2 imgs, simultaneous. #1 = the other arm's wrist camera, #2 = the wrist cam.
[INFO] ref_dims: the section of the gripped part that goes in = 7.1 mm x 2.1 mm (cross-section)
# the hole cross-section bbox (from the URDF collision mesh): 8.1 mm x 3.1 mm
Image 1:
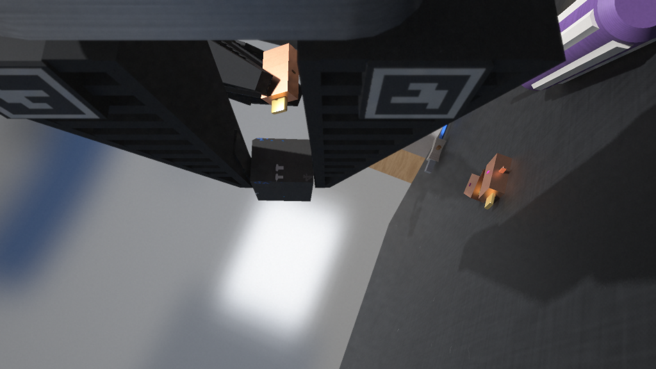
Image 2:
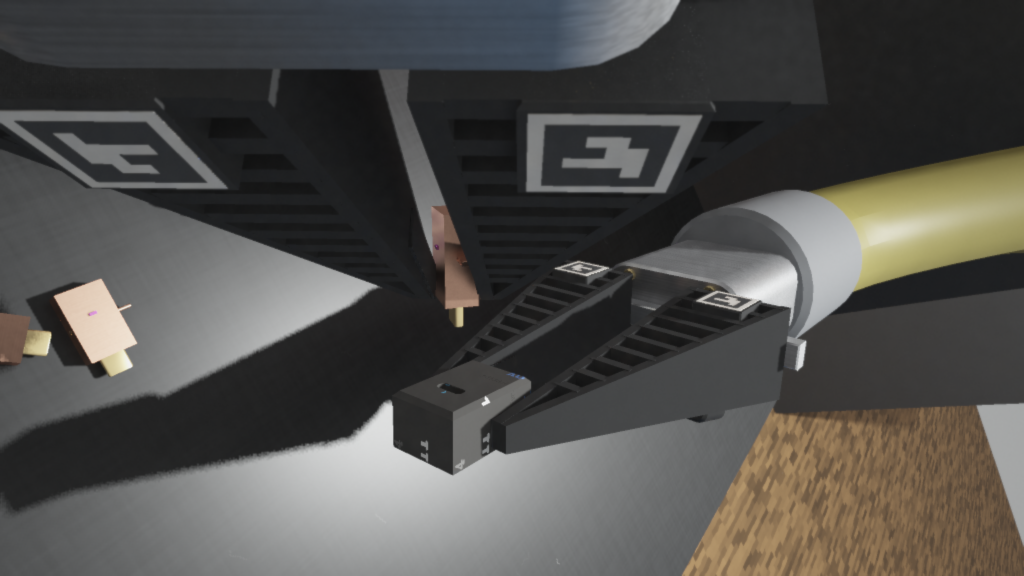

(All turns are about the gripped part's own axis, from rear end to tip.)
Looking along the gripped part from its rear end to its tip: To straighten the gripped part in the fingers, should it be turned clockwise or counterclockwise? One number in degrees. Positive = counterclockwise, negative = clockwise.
-20
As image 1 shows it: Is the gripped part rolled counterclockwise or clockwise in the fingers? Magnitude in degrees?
20° clockwise
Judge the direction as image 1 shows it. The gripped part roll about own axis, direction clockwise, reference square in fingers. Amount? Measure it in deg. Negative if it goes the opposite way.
20
